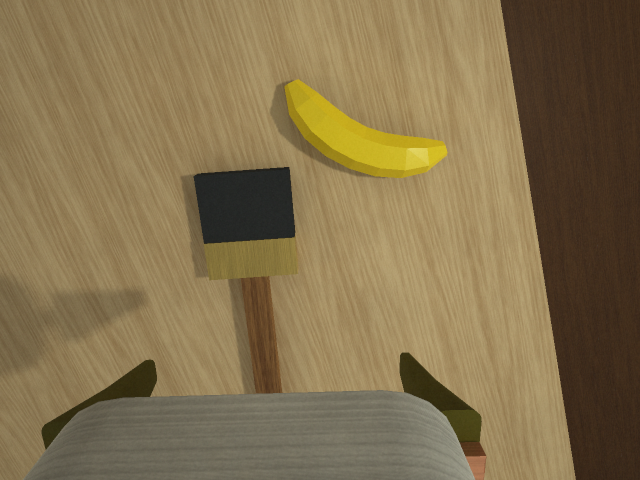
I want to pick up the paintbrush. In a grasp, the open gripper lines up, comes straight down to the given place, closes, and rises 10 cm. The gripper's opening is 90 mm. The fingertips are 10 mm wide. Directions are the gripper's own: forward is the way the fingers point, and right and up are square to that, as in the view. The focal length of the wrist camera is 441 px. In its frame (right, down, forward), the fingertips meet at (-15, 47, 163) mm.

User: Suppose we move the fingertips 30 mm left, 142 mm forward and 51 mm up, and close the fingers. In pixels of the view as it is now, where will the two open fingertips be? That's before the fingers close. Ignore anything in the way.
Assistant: (174, 175) and (314, 171)

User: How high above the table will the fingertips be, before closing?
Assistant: 8 mm

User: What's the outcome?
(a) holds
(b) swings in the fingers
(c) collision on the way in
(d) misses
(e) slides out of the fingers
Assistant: a
